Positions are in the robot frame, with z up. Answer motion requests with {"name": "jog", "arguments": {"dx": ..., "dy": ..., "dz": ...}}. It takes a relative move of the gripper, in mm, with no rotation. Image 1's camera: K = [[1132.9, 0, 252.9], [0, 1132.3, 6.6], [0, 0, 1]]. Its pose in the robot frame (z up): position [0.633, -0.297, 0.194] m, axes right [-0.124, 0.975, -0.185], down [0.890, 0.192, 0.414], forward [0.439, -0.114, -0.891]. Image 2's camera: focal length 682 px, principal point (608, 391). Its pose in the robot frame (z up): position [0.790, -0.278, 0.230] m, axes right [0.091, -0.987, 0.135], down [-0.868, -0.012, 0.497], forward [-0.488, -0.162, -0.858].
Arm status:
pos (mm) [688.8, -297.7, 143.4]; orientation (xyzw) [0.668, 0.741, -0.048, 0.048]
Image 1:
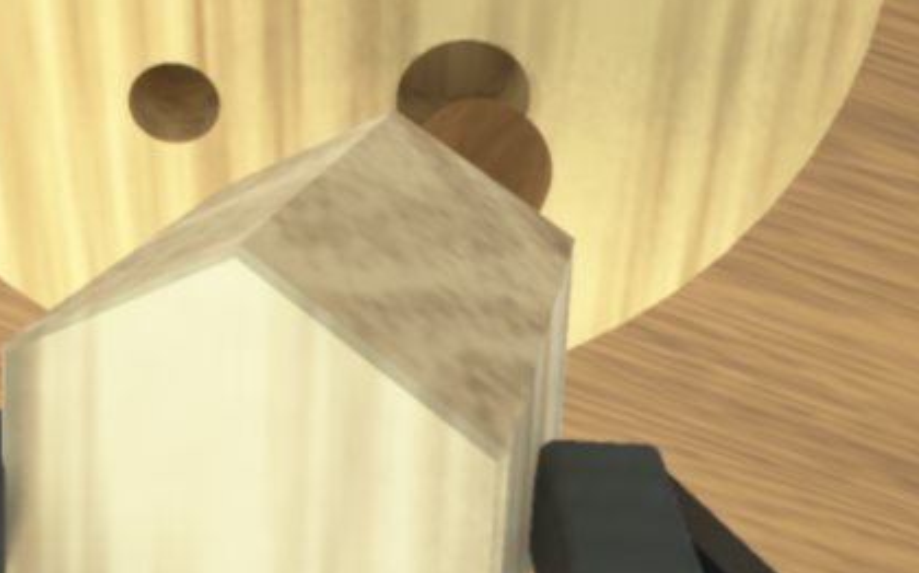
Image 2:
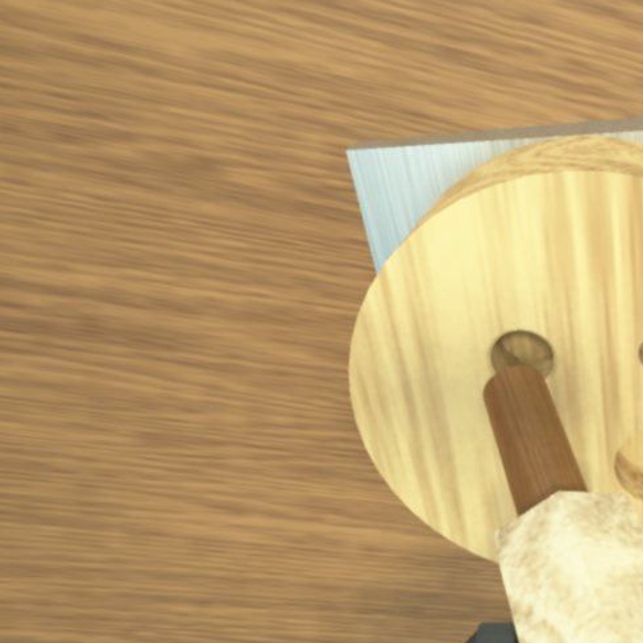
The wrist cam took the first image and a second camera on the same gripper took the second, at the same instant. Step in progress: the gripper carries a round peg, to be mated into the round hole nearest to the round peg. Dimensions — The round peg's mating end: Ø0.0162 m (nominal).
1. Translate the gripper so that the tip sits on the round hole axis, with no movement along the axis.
{"name": "jog", "arguments": {"dx": 0.2, "dy": -0.2, "dz": 0.0}}
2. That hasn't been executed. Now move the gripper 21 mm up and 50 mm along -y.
{"name": "jog", "arguments": {"dx": 0.0, "dy": -50.0, "dz": 21.0}}
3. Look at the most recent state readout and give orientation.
[0.668, 0.741, -0.048, 0.048]
